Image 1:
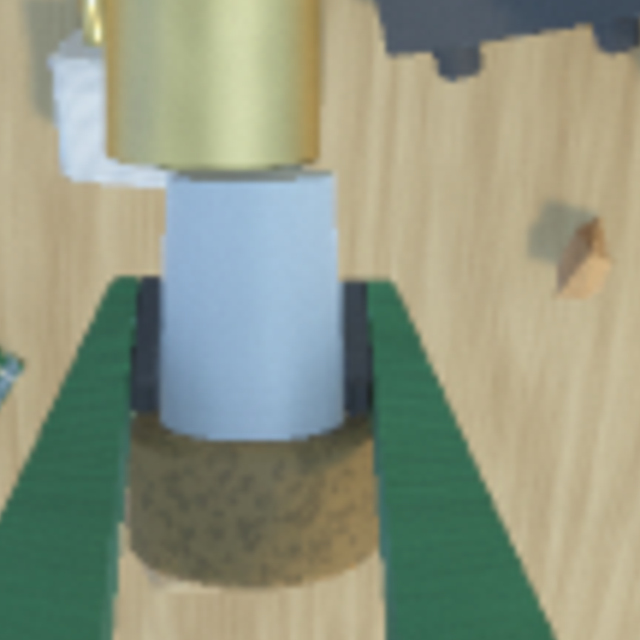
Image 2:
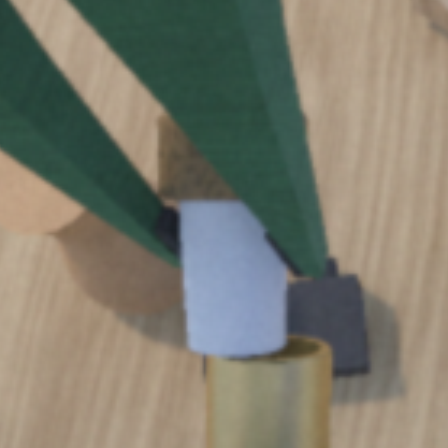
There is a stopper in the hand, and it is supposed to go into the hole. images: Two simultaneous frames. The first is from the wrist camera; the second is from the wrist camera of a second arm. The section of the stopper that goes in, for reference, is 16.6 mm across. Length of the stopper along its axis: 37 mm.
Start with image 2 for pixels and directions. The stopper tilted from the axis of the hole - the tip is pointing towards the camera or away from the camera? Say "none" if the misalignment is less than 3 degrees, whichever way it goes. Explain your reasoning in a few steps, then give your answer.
If it were straight, the stopper would be seen about 78° from end-on
It's seen about 77° from end-on
Its rear end leans 78 - 77 = 1° towards the camera, so its tip points away from the camera
Final answer: none
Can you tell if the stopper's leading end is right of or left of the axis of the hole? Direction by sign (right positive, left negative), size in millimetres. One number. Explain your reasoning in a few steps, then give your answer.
Tip at (236, 344), hole at (269, 346)
Gap along the axis ≈ 0.9 mm
Pushed straight in, it lands at (236, 349)
Its miss has a component of 32.6 px left
Scale that way ≈ 6.28 px/mm
Offset = 32.6 / 6.28 = 5.2 mm
Final answer: -5.2
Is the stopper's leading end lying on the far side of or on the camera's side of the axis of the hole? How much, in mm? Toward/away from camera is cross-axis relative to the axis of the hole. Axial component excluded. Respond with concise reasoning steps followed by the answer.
Image 2: tip at (236, 344), hole at (269, 346)
Image 1: tip at (249, 174), hole at (212, 159)
Let g be the gap along the axis, d the offset away from image 2's camera, and s the offset to the right in image 2
s ≈ -5.2 mm
In image 2 it looks 0.3 mm out along the axis: 0.98 g + 0.22 d = 0.3
In image 1 it looks 3.4 mm across the axis (right is positive): 0.46 d - 0.89 s = 3.4
Solving: g = 0.9 mm, d = -2.7 mm
Final answer: Camera's side, 2.7 mm
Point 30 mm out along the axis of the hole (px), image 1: (210, 458)
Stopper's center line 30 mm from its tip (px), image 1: (253, 484)
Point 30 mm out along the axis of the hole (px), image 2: (271, 160)
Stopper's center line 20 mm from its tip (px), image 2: (233, 218)
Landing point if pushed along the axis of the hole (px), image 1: (249, 165)
